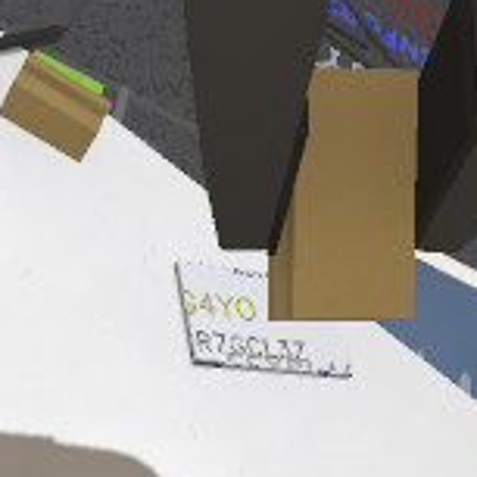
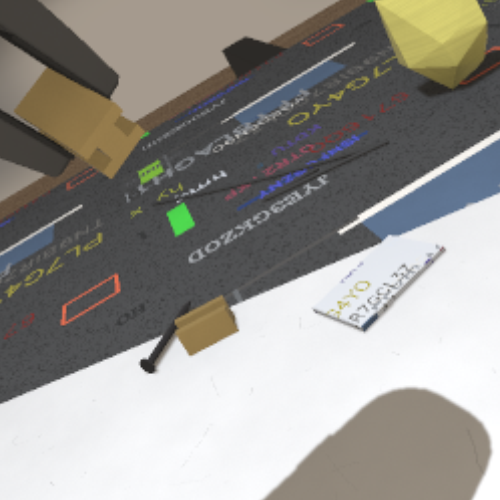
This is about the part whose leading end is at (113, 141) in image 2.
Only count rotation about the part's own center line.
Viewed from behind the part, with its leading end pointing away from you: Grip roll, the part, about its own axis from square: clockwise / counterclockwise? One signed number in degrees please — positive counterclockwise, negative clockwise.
6
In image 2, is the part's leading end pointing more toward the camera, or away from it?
toward
